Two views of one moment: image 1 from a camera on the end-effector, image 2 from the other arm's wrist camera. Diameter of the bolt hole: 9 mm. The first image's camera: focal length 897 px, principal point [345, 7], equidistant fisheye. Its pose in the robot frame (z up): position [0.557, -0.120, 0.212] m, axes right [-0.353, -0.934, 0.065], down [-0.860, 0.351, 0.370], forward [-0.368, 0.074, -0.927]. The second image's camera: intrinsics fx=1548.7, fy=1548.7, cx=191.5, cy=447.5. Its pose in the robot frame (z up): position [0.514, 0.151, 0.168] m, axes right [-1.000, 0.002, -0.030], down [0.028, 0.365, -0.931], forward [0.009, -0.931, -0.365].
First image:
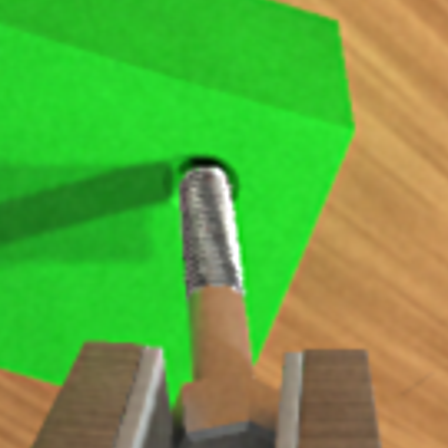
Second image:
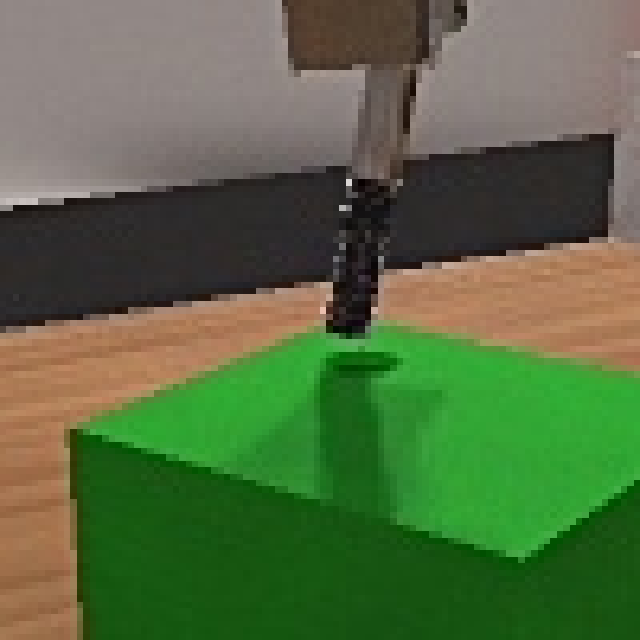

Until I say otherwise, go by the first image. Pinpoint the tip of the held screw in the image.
[204, 185]
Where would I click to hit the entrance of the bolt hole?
[201, 185]
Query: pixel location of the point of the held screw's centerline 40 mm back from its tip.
[225, 396]
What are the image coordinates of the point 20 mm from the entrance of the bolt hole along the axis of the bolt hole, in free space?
[191, 262]
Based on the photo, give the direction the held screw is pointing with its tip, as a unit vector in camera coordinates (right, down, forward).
[-0.18, -0.49, 0.85]
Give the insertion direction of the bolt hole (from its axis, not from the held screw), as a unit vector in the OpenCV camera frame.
[-0.07, -0.37, 0.93]
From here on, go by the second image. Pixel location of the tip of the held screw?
[346, 332]
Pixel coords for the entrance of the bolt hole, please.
[361, 362]
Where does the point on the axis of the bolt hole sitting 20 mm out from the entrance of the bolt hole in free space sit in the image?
[363, 236]
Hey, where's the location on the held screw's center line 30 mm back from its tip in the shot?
[380, 140]
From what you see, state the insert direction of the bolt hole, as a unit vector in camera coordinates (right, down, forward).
[0.03, 0.93, 0.36]
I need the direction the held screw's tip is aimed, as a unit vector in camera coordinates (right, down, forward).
[-0.14, 0.94, 0.31]
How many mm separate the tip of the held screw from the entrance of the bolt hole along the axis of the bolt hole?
4.3 mm
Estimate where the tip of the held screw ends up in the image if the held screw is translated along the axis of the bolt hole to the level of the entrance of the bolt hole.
[345, 359]
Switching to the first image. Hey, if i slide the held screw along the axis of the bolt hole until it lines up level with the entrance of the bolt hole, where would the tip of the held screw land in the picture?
[206, 170]
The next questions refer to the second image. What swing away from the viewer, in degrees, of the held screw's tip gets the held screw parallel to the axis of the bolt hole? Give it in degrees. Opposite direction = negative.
4.3
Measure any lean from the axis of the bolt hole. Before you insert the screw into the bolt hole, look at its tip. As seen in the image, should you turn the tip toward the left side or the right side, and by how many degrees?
The right side, 9.5 degrees
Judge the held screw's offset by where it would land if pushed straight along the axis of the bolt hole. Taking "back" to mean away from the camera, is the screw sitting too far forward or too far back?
too far back
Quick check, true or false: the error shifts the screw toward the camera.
False
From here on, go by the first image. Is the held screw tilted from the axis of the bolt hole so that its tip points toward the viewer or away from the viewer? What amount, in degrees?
toward, 6.8°
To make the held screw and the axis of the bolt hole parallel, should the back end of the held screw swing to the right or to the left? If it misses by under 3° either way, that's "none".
left
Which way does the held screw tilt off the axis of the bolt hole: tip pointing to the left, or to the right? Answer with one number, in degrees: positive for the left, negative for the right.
7.9
